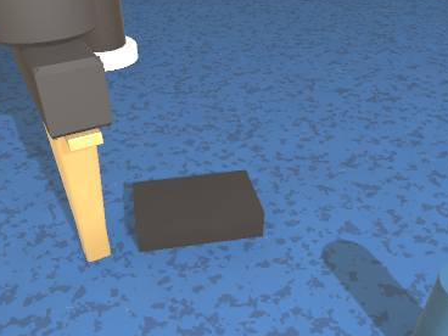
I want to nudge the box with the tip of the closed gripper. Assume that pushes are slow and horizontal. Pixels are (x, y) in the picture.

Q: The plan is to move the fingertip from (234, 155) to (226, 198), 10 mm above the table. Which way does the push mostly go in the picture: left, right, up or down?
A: down

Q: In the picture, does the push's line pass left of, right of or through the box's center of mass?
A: Right of it

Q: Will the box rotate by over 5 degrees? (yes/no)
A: yes
